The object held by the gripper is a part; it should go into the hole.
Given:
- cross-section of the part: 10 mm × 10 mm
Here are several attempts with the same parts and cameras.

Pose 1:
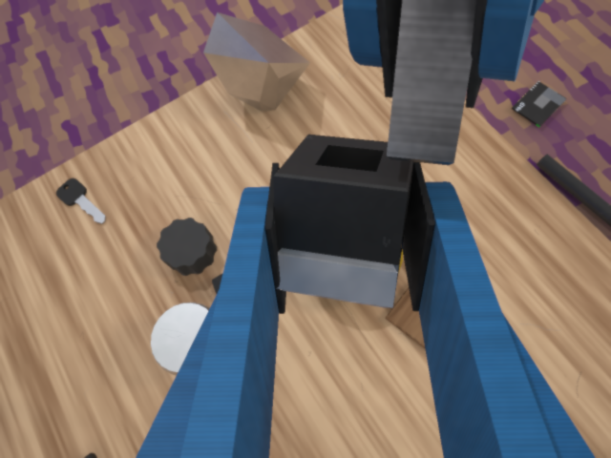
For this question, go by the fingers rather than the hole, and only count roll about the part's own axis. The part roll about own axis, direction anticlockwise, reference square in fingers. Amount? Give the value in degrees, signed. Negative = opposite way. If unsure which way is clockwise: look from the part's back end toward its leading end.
+10.7

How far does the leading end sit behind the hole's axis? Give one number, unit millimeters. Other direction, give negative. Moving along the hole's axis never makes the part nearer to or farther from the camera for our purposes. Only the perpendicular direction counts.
-4.0

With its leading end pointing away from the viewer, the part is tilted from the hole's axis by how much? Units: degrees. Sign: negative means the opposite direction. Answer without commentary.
-2.9
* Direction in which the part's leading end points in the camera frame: [-0.03, 0.89, 0.45]
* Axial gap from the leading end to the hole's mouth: 3.0 mm

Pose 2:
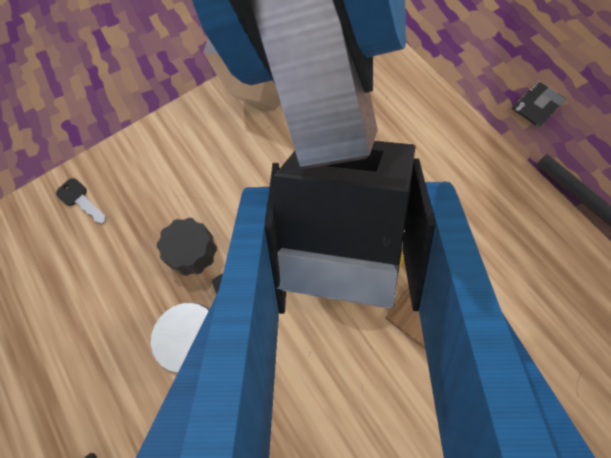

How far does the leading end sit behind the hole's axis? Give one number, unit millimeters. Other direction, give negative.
-11.7

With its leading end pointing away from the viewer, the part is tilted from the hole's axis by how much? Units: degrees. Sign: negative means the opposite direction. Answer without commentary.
-0.3
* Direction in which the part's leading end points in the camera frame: [0.26, 0.85, 0.46]
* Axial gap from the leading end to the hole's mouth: 5.2 mm

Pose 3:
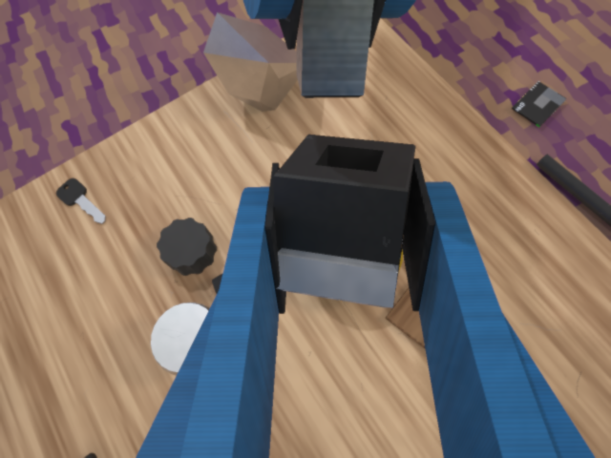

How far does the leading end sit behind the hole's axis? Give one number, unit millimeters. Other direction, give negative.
+3.0

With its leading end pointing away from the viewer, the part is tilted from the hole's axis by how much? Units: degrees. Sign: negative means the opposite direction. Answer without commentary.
+8.0
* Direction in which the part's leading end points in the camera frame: [-0.04, 0.79, 0.61]
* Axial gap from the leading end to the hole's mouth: 11.0 mm

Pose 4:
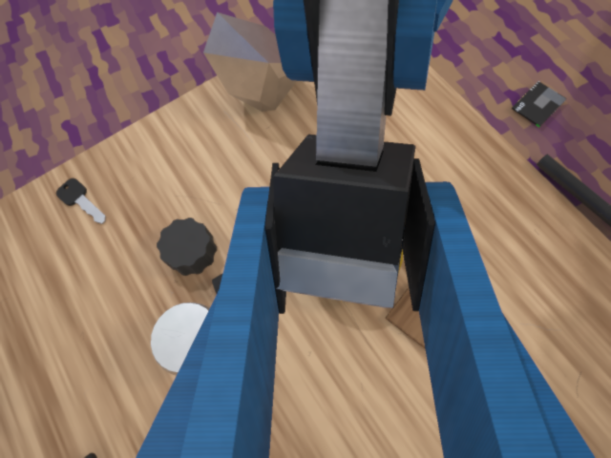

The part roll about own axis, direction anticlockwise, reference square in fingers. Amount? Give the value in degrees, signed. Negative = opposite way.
0.0

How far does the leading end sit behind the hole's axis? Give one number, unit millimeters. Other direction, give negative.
0.0

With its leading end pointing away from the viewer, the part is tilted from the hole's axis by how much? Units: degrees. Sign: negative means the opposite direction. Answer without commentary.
0.0
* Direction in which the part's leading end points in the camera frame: [-0.02, 0.87, 0.50]
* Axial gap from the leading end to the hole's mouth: 0.2 mm

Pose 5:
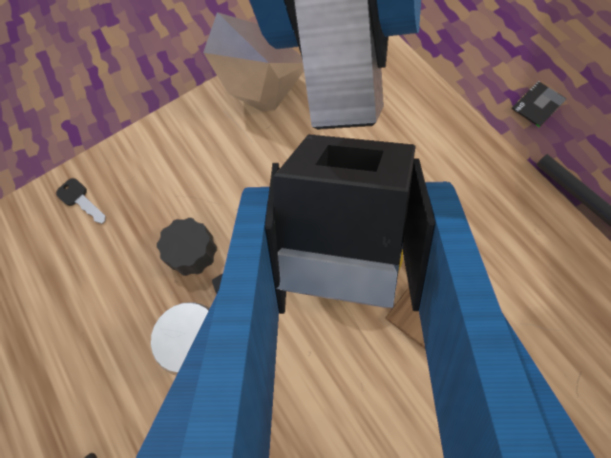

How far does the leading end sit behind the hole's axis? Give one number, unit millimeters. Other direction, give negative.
-2.4

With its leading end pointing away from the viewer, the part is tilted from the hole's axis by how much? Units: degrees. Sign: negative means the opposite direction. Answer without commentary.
-1.9
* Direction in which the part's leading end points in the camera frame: [0.13, 0.88, 0.45]
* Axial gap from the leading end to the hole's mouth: 7.2 mm

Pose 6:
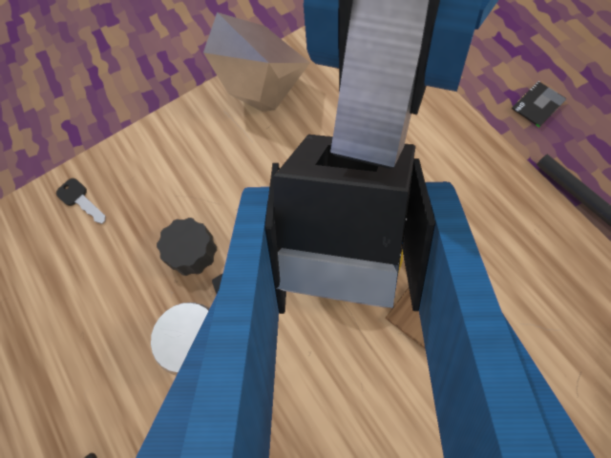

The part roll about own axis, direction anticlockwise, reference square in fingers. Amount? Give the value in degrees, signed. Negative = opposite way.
0.0

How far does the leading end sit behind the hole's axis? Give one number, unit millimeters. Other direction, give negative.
-4.4

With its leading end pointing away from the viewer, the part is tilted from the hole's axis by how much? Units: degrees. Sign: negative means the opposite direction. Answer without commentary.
+0.6
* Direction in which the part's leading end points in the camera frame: [-0.12, 0.85, 0.51]
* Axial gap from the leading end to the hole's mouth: 2.6 mm
